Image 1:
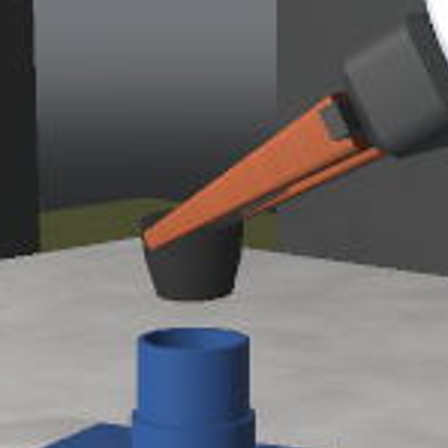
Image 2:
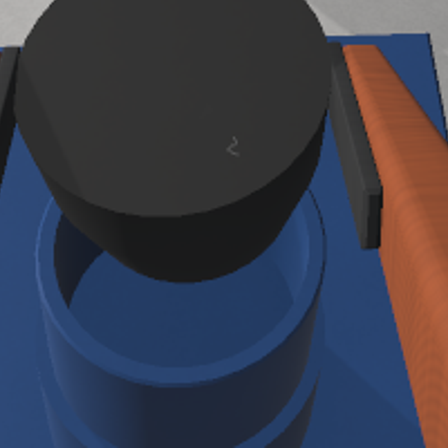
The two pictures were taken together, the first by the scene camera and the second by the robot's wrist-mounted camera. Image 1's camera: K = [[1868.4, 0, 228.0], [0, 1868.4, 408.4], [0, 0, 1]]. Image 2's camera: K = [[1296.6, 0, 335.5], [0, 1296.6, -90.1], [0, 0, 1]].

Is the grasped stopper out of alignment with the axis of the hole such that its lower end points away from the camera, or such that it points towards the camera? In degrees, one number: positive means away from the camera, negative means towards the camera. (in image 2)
0.9
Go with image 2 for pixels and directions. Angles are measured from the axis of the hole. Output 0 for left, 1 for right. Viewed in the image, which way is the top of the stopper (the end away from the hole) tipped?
0
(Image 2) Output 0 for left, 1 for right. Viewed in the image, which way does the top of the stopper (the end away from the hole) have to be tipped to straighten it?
1
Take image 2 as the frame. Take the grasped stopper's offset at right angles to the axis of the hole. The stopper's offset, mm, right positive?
1 mm
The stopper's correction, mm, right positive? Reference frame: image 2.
-1 mm
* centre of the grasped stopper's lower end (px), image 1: (194, 291)
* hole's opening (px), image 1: (193, 338)
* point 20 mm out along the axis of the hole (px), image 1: (192, 277)
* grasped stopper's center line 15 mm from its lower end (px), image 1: (192, 246)
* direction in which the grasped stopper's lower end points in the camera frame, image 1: [0.03, 0.95, 0.32]
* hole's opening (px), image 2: (182, 243)
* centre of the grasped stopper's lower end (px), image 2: (191, 184)
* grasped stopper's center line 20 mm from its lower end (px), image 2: (176, 93)
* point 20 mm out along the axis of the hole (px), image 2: (183, 162)
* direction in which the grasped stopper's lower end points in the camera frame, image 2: [-0.01, 0.65, 0.76]
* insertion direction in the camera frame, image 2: [-0.09, 0.66, 0.74]
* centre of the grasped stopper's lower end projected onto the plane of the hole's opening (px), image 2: (190, 244)
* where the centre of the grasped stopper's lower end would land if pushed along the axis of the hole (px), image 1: (195, 337)
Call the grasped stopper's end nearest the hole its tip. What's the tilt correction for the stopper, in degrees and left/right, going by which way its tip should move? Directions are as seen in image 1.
1.8° left
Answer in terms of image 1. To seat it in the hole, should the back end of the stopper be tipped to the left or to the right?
right
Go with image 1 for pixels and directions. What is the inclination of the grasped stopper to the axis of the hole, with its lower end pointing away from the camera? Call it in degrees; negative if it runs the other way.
4.8
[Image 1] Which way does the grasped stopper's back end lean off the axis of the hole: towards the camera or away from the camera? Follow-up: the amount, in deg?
towards, 4.8°
